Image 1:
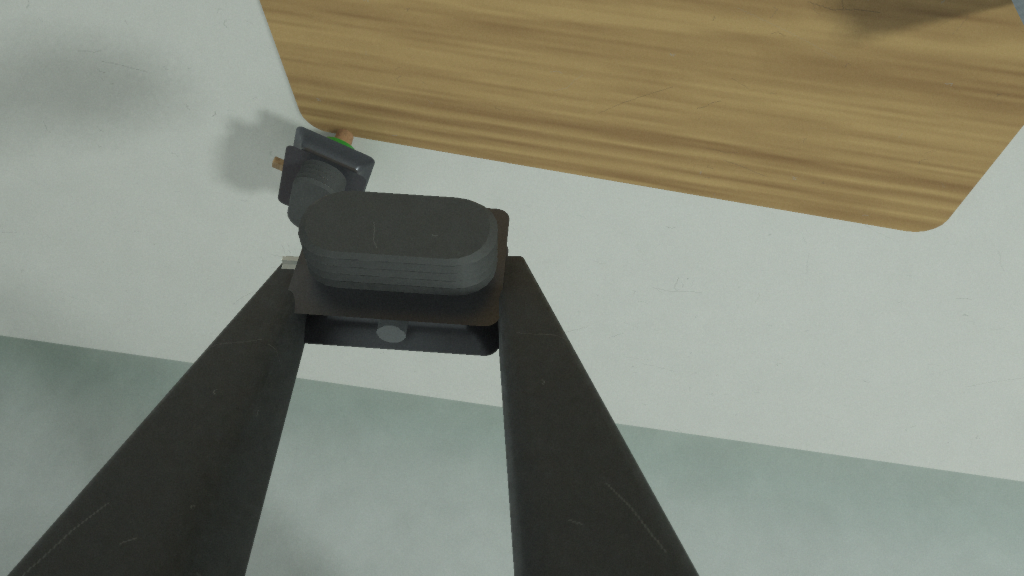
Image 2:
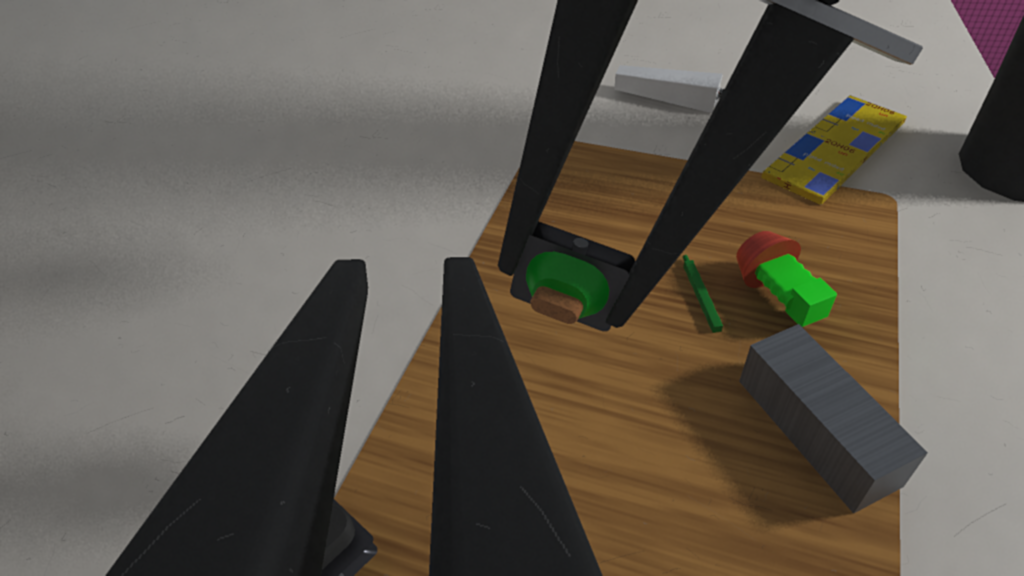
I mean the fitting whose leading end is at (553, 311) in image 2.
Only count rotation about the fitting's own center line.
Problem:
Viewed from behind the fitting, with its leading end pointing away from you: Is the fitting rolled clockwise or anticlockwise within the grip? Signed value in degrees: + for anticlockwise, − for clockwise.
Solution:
-7
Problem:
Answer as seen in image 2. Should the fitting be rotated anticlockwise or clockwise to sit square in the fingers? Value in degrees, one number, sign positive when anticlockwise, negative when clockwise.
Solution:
-7
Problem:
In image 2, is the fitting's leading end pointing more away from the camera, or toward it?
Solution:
toward
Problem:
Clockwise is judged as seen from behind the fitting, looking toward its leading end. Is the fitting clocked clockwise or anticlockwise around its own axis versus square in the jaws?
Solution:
clockwise
